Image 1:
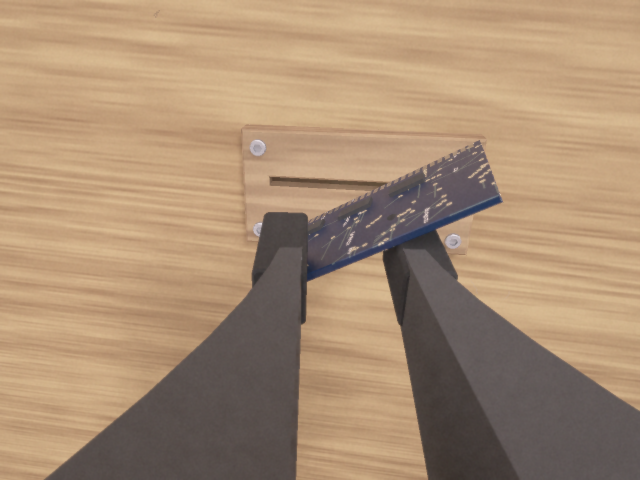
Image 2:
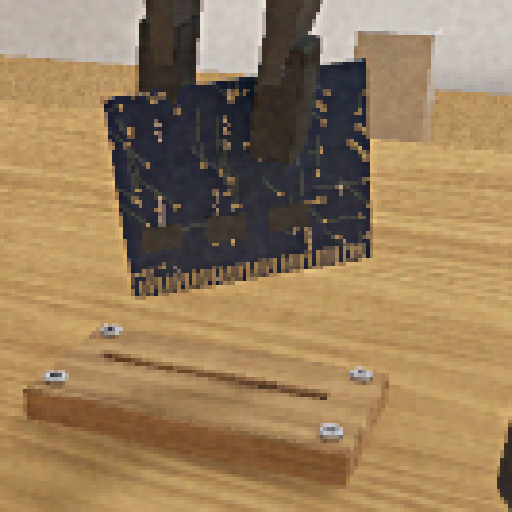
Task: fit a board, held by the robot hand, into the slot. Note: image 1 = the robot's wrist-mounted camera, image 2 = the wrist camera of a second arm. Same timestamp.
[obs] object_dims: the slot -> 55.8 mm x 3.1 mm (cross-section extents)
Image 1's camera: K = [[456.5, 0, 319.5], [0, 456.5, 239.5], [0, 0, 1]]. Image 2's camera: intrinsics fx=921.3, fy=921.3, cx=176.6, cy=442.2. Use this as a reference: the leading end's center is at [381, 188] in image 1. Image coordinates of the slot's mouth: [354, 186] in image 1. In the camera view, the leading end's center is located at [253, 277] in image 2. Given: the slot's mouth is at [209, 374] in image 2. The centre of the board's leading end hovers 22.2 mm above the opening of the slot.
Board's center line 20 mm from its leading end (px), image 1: [372, 215]
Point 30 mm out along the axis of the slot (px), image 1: [351, 222]
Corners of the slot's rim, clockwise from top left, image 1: [268, 177], [443, 186], [442, 195], [269, 186]
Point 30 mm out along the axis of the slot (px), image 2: [211, 249]
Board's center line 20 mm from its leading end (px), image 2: [245, 187]
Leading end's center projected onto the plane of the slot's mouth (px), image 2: [249, 367]
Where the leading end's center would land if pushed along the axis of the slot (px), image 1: [380, 166]
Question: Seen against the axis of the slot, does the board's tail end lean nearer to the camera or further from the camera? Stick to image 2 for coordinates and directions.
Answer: Further
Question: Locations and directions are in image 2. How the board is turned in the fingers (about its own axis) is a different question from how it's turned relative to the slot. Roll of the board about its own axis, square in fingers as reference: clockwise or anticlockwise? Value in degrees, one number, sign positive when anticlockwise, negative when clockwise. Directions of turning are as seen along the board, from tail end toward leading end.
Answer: 32
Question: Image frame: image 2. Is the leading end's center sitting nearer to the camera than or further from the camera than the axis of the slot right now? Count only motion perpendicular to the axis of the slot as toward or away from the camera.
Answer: Further
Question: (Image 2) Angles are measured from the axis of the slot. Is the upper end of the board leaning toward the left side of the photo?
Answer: Yes
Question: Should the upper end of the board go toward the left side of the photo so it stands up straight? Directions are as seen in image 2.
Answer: No
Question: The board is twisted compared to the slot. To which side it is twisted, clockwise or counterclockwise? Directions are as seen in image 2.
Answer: Counterclockwise
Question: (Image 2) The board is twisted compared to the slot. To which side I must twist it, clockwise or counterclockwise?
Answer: Clockwise
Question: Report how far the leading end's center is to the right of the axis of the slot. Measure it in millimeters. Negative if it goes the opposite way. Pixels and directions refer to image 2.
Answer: 9.4
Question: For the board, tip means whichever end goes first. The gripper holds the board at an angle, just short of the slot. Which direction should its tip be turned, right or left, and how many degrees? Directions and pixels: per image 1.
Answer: Left, 8 degrees
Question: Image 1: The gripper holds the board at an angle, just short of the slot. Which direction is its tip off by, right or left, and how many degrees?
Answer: Right, 8 degrees
